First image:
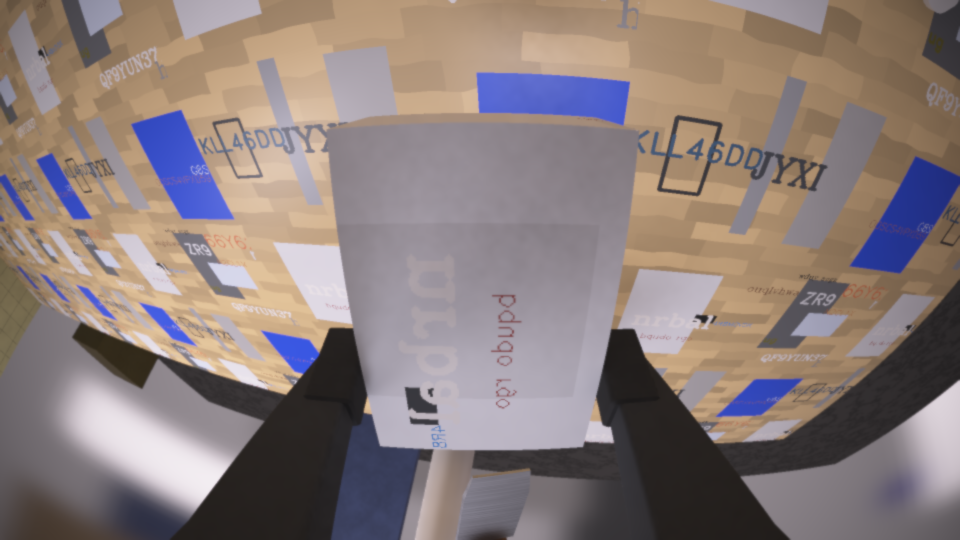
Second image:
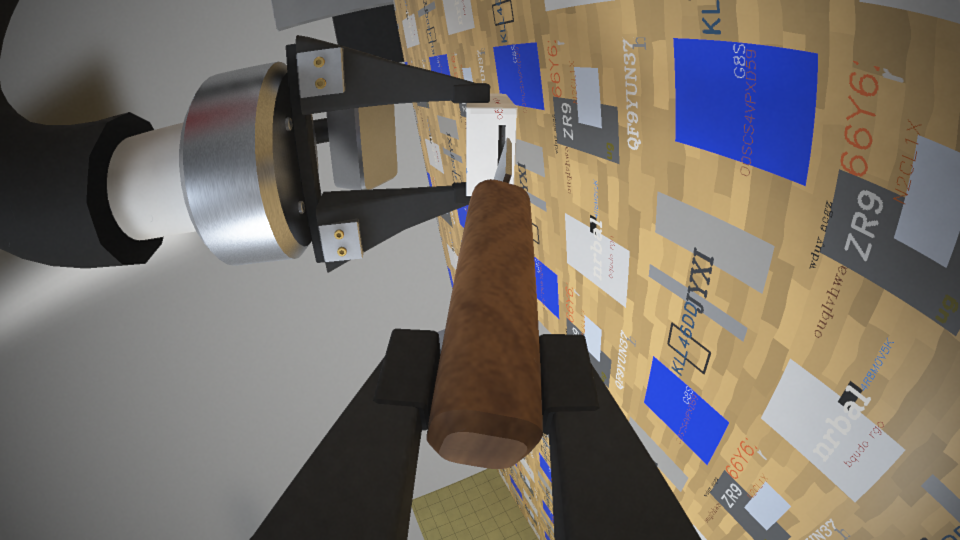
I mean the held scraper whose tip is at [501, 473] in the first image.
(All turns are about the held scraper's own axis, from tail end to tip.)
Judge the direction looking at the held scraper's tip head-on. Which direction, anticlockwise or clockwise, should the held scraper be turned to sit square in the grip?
clockwise
